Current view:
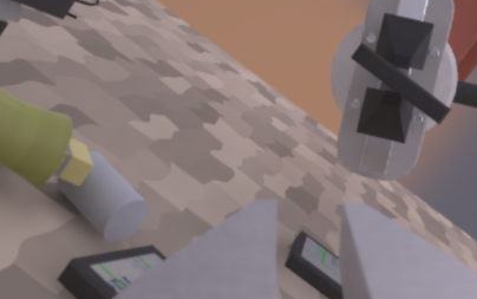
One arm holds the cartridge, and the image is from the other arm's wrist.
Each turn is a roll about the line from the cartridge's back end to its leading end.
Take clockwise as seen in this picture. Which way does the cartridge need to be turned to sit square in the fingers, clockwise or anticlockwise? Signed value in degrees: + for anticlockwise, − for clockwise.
+24
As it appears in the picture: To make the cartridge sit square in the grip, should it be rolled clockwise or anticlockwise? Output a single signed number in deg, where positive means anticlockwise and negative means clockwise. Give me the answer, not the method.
+24
